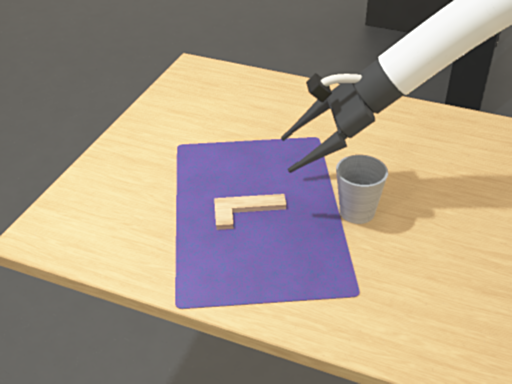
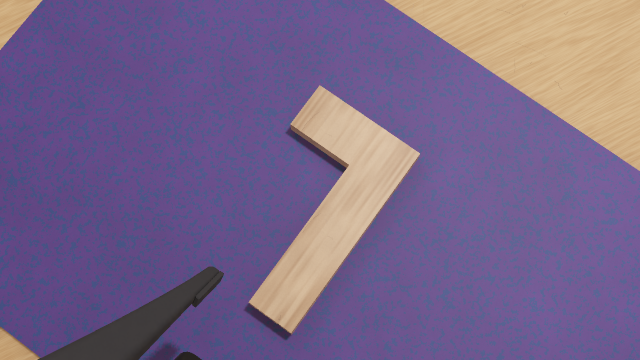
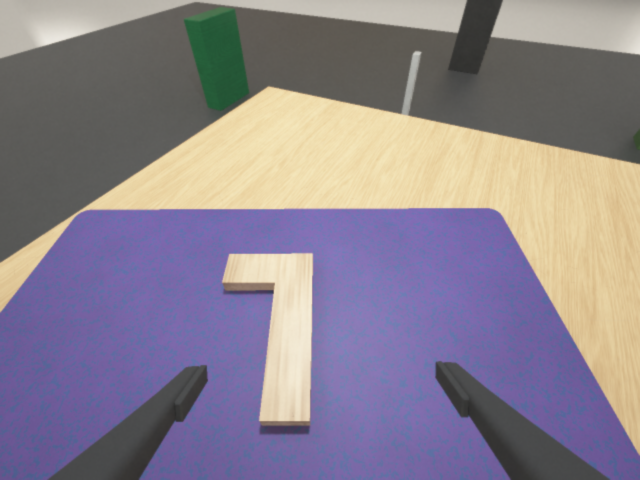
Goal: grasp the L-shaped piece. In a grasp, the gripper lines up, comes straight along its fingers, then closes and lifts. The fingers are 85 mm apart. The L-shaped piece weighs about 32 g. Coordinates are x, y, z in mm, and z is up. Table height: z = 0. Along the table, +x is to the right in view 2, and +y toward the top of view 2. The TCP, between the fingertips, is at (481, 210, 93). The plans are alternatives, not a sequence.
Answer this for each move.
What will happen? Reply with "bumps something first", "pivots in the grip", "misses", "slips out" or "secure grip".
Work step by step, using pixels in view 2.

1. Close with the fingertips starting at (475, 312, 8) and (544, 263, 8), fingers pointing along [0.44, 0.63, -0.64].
Open fingertips: (290, 163) and (414, 248)
Their height above the table: 8 mm
Way in: clear.
The fingers overlap it by 9 mm from their tips.
Width at the pads: 28 mm
Once gripped, the pads press on it head-on.
Weight: about 32 g
Center of mass: (335, 202)
The pads can hold that.
Answer: secure grip

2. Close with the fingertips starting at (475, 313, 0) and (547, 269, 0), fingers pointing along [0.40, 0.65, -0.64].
Open fingertips: (290, 164) and (417, 240)
Their height above the table: 0 mm
Way in: a finger hits the table at (284, 168).
Answer: bumps something first

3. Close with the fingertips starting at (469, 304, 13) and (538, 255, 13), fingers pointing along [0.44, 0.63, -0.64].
Open fingertips: (279, 174) and (404, 260)
Their height above the table: 13 mm
Way in: clear.
The fingers overlap it by 2 mm from their tips.
They meet a corner or a slope.
That's too steep for friction to hold.
Answer: slips out

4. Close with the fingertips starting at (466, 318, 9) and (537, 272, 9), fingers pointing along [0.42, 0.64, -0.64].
Open fingertips: (275, 151) and (401, 231)
Their height above the table: 9 mm
Way in: clear.
The fingers overlap it by 7 mm from their tips.
Width at the pads: 28 mm
Once gripped, the pads press on it head-on.
Weight: about 32 g
Center of mass: (335, 202)
The pads can hold that.
Answer: secure grip

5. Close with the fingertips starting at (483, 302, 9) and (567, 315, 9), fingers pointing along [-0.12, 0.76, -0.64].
Open fingertips: (305, 178) and (452, 156)
Their height above the table: 9 mm
Way in: clear.
The fingers overlap it by 7 mm from their tips.
They meet a corner or a slope.
That's too steep for friction to hold.
Answer: slips out

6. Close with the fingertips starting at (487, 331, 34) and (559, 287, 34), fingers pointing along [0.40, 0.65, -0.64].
Open fingertips: (310, 116) and (444, 195)
Their height above the table: 34 mm
Way in: clear.
Between the pads: nothing. They close 27 mm to the side of it.
Answer: misses
